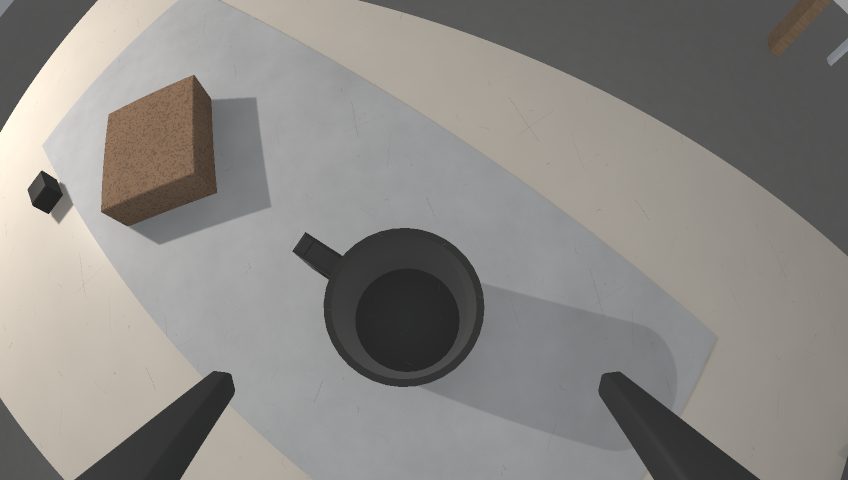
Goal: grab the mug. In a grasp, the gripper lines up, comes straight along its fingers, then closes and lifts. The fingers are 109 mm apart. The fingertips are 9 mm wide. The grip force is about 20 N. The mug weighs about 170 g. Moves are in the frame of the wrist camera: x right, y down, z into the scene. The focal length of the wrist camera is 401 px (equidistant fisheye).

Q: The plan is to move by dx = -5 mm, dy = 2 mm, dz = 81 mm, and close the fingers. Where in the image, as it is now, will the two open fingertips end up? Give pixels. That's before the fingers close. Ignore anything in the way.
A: [297, 330] and [522, 331]

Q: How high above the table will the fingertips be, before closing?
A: 61 mm

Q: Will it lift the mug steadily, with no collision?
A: Yes
